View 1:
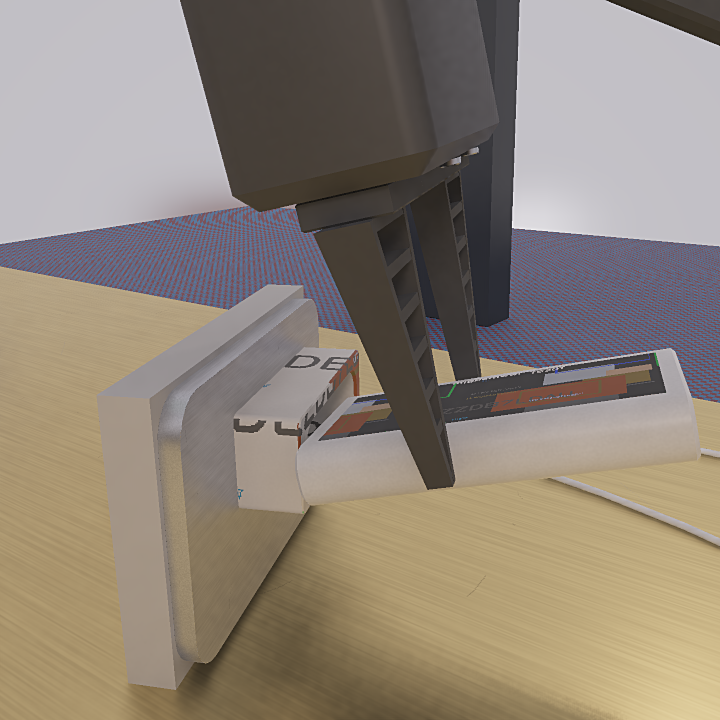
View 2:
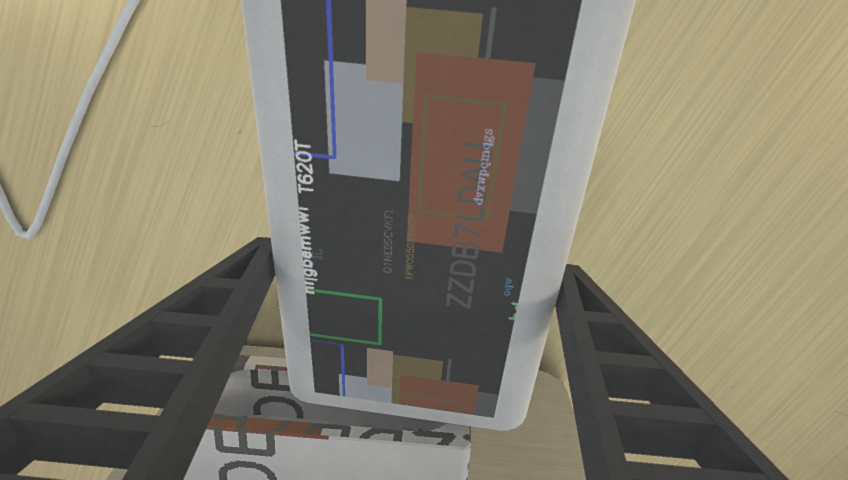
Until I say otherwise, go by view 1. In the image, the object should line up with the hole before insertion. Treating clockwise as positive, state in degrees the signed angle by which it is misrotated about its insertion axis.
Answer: +3°

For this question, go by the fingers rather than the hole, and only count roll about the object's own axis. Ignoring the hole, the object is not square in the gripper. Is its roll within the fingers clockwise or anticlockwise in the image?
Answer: Clockwise

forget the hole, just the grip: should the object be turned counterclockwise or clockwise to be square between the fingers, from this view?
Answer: counterclockwise

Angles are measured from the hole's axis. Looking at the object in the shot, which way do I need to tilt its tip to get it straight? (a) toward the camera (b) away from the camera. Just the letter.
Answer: a

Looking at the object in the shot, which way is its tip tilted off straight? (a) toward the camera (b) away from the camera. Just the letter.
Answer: b

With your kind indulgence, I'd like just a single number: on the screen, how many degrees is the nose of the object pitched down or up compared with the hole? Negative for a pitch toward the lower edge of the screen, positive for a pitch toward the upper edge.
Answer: -11°

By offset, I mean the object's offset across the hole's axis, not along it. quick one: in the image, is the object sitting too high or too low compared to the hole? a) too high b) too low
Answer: b

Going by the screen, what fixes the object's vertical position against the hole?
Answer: Bring it higher

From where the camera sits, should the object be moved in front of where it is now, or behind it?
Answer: behind

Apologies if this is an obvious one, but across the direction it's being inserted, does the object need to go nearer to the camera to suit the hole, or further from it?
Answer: further

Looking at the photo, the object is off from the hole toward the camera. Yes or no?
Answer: Yes
